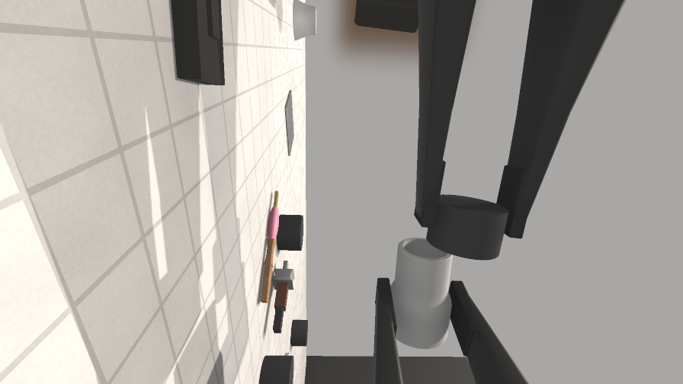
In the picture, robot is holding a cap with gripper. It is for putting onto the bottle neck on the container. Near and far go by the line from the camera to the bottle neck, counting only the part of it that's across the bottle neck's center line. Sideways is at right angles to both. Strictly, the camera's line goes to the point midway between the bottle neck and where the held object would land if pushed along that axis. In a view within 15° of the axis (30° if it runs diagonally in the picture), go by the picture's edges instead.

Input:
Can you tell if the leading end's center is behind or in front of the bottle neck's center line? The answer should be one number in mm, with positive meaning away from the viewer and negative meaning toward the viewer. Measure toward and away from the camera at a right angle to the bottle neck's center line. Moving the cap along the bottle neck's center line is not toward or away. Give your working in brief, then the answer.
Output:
Leading end at (461, 245), bottle neck at (425, 247)
Gap along the axis ≈ 5.4 mm
Pushed straight on, it lands at (459, 255)
Its miss has a component of 0.8 px toward the viewer
Scale that way ≈ 0.84 px/mm
Offset = 0.8 / 0.84 = 1.0 mm
Answer: -1.0
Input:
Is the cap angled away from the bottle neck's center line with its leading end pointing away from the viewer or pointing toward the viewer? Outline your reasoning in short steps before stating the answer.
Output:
Leading end at (461, 245)
20 mm back along its center line: (469, 204)
If it were straight, that would be at (467, 205)
The difference has a component of 0.8 px away from the viewer
At about 0.59 px/mm, that's 0.8 / 0.59 = 1.4 mm
Its back end leans asin(1.4 / 20) = 4° that way, so its leading end points toward the viewer
Answer: toward
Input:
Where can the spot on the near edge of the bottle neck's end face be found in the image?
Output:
(422, 259)
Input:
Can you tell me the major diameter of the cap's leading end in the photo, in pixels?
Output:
75 px
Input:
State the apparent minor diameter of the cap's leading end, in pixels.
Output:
22 px
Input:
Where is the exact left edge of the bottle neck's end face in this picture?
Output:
(399, 243)
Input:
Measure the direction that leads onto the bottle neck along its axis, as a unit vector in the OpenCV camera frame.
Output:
[-0.04, 0.97, 0.25]
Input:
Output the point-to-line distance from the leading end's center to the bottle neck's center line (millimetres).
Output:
16.4 mm
